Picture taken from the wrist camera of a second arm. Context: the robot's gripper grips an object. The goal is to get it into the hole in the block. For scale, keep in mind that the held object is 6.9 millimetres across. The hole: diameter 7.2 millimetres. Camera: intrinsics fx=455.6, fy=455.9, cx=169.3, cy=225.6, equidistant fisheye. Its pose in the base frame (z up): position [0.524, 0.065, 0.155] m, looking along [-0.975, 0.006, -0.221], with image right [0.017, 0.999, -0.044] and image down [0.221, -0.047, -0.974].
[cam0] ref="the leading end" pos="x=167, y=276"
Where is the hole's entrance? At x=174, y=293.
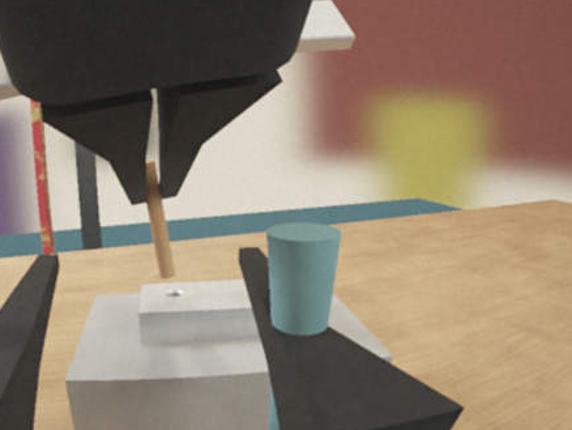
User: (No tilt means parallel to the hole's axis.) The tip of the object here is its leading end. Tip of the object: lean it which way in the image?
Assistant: Left
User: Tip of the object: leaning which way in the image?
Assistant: Right
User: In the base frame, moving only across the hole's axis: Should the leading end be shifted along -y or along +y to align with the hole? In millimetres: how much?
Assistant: +y, 2.5 mm
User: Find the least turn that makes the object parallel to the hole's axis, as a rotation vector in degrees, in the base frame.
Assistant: [-7, -1, 0]
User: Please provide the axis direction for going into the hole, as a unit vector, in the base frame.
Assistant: [0.00, 0.00, -1.00]
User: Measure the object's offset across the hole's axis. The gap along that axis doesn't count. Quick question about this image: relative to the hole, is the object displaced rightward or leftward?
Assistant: It's displaced leftward.
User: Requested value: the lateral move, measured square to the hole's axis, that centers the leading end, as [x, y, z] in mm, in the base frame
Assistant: [-0.5, 2.5, 0.0]
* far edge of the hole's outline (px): x=173, y=290
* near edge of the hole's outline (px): x=174, y=296
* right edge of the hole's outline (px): x=182, y=293
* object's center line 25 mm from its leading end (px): x=157, y=222
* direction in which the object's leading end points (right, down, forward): [0.17, 0.96, 0.23]
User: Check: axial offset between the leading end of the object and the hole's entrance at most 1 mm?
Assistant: no
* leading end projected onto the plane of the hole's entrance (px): x=168, y=294
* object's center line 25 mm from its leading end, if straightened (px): x=165, y=221
